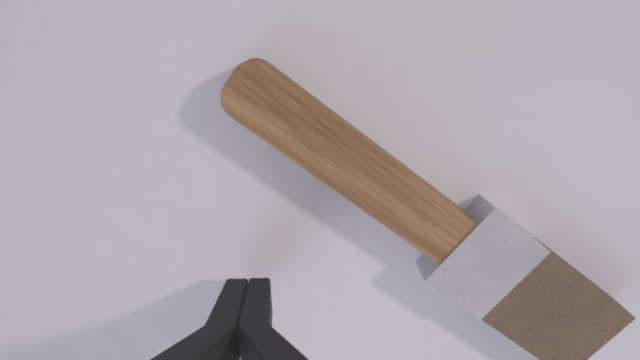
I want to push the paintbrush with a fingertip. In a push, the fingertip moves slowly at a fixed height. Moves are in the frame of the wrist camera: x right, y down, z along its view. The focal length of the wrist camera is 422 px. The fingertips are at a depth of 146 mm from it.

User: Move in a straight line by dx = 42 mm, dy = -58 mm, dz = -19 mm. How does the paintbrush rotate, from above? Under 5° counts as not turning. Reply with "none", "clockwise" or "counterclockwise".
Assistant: clockwise
